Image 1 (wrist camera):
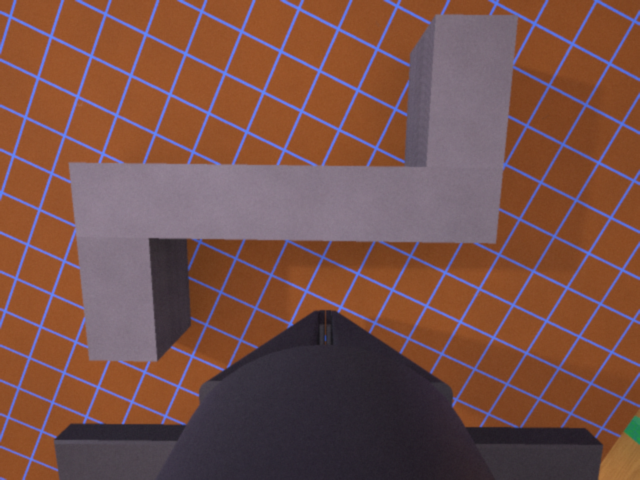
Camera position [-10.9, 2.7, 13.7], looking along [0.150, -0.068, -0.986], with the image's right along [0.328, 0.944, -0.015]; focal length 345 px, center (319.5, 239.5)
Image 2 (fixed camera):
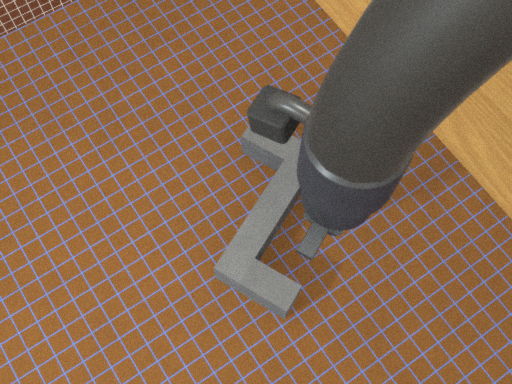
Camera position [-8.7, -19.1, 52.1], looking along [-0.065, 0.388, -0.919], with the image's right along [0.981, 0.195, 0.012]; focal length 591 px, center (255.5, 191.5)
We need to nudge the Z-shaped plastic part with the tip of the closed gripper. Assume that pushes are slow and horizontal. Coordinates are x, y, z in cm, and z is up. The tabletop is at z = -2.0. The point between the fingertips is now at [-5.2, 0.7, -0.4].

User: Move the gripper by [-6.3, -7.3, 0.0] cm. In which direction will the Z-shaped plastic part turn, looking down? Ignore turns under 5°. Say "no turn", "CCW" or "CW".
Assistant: CW

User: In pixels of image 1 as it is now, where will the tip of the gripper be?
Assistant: [110, 241]

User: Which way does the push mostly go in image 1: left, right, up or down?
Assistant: left

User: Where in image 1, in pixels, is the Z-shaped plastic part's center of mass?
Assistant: [289, 200]

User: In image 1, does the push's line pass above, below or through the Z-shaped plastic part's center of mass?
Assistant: Below it
